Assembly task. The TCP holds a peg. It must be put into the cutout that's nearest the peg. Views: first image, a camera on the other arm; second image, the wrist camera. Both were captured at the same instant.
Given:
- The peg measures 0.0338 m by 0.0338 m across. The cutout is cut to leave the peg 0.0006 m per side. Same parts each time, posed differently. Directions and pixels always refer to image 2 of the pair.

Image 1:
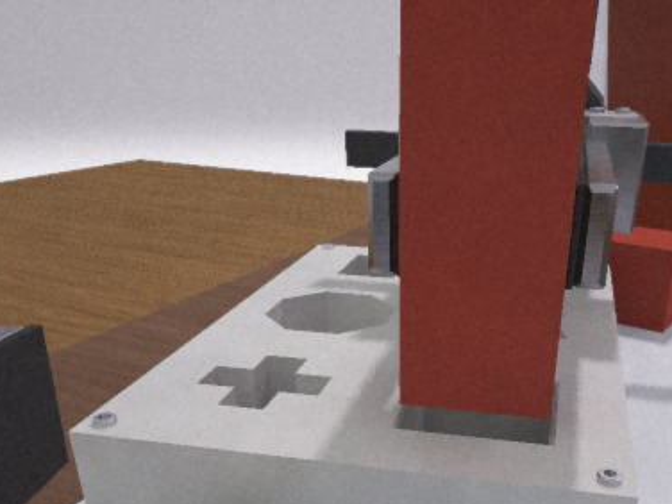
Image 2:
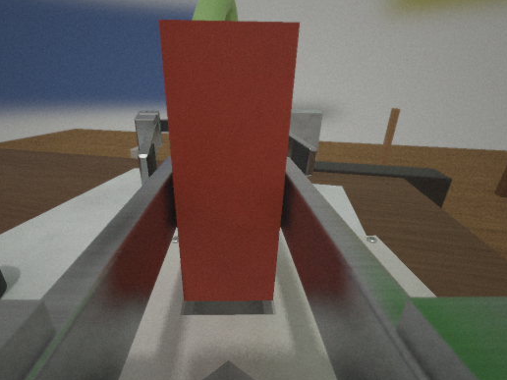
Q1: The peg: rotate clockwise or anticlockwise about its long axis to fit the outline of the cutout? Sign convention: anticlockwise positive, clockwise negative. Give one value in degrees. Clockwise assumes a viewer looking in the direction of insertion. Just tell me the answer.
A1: 0.0
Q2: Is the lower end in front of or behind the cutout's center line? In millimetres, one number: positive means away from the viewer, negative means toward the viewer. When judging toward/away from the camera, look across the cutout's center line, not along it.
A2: 0.0
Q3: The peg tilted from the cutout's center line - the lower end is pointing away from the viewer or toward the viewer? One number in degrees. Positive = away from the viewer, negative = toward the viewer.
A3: 0.0

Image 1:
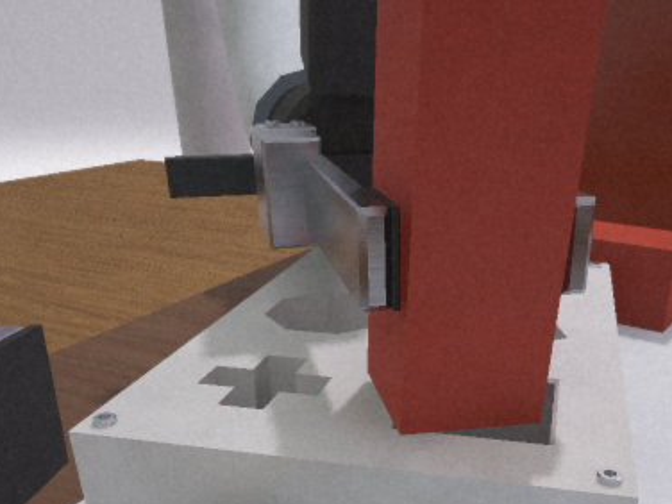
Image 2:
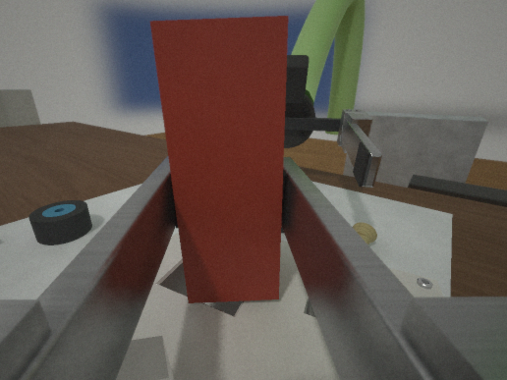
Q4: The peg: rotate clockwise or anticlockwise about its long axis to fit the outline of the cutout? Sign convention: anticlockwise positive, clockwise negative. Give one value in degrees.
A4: -27.2
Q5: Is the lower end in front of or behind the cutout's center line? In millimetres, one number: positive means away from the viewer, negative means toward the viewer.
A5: -2.7
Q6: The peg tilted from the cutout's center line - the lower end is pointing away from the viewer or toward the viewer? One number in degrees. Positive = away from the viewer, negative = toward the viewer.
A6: -1.5

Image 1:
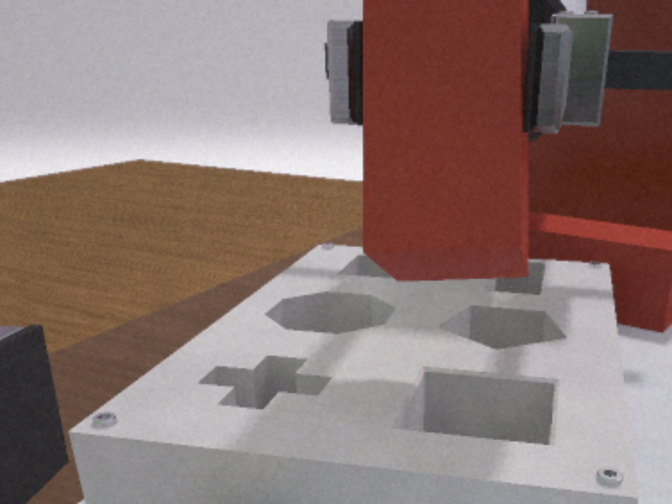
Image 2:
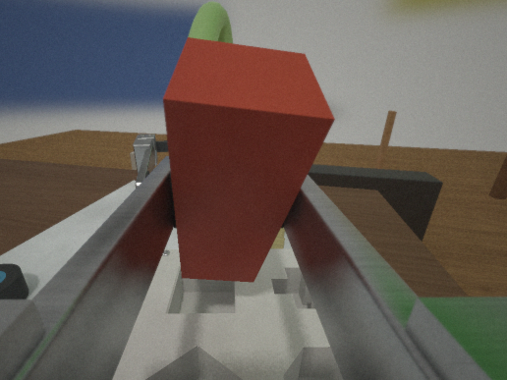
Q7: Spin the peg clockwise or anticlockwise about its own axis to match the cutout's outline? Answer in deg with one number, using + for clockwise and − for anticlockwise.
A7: 0.0
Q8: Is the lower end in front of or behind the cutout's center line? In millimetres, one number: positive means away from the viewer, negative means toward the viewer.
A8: -6.5
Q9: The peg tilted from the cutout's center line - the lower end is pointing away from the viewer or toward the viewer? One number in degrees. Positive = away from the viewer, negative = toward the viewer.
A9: 27.0
